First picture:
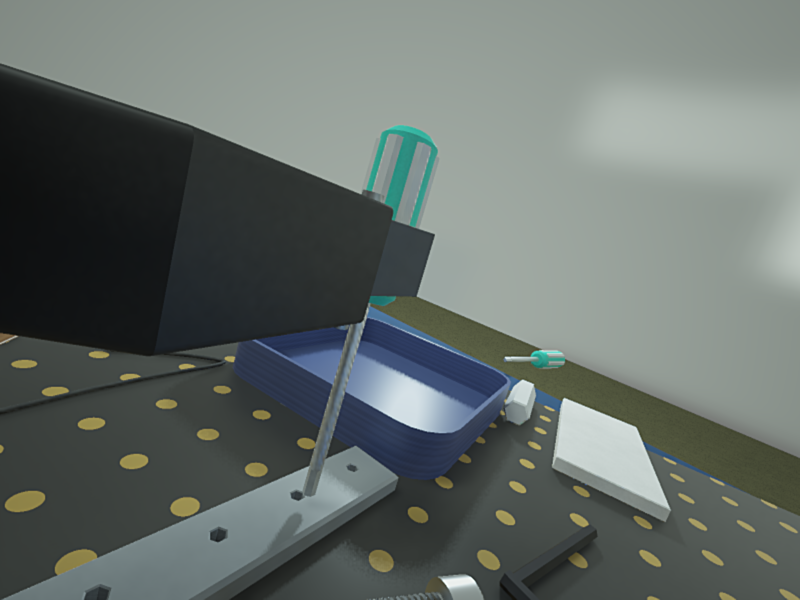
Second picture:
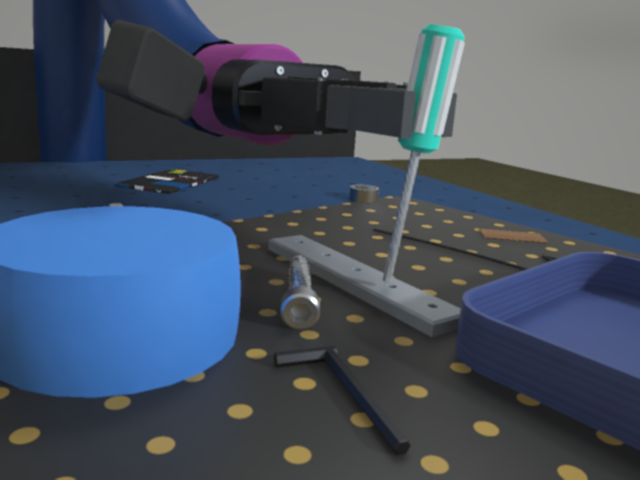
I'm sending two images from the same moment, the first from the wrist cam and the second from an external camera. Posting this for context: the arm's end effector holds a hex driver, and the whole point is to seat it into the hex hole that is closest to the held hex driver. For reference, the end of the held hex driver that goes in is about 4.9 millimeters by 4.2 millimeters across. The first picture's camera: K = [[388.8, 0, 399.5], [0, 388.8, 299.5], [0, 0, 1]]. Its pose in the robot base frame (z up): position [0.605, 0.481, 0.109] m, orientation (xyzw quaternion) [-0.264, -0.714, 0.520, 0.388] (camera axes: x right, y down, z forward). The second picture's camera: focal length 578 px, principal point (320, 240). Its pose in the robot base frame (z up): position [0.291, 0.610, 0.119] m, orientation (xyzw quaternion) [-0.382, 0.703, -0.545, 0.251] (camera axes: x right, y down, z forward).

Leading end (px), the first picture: (308, 493)
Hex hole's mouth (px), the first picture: (297, 495)
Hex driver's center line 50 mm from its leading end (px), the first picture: (346, 361)
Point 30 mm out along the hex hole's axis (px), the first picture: (317, 421)
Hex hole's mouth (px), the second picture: (392, 286)
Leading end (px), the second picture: (386, 281)
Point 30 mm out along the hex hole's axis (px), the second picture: (397, 233)
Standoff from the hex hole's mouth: 3.7 mm
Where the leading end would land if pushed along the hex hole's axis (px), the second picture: (385, 287)
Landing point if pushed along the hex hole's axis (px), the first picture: (306, 502)
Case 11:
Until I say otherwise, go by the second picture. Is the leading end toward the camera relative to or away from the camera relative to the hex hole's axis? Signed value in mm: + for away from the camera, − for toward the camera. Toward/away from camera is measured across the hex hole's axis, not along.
-3.4
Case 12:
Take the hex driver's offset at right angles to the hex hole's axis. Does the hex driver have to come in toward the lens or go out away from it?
out
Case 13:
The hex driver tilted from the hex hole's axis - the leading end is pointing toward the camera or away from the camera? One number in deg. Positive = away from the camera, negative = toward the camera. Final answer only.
1.3
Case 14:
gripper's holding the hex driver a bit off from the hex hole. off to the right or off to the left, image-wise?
to the left
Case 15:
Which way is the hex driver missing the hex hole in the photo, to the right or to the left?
It's missing it to the left.
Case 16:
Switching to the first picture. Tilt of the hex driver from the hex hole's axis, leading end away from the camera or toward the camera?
Toward
